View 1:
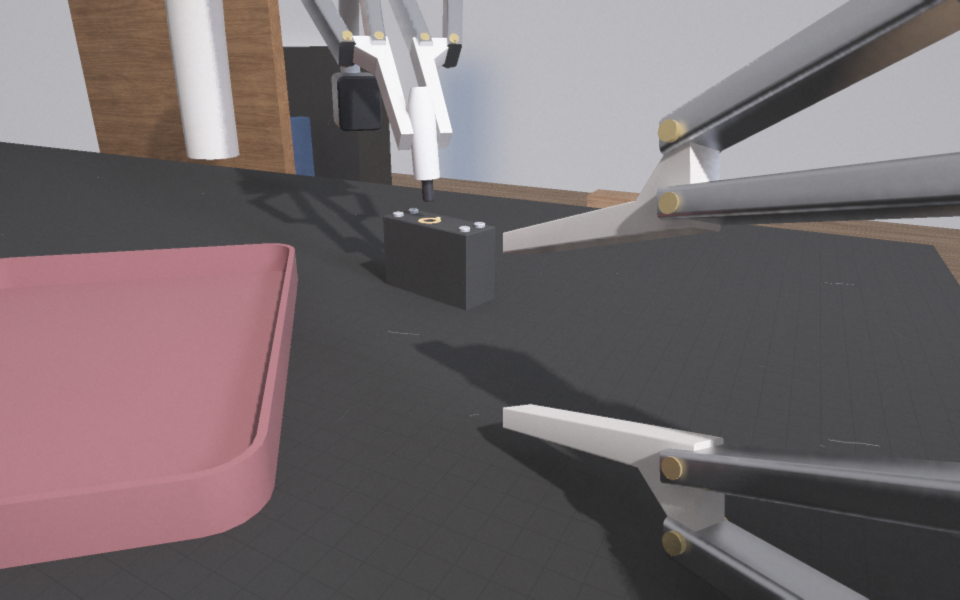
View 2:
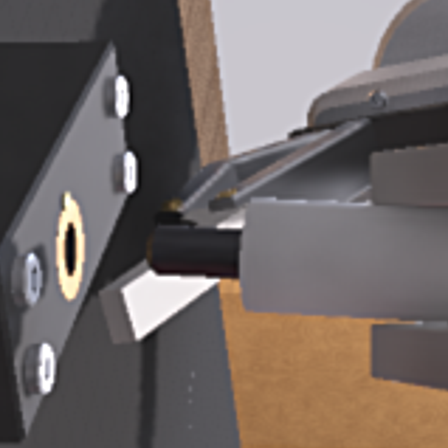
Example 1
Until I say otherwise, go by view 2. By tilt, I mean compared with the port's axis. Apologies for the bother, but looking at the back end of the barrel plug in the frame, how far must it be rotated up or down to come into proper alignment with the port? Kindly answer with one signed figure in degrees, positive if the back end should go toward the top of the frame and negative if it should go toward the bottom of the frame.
+3°
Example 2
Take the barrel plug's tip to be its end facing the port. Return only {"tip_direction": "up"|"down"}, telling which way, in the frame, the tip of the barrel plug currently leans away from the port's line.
{"tip_direction": "up"}
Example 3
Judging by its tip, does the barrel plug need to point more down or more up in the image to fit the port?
down
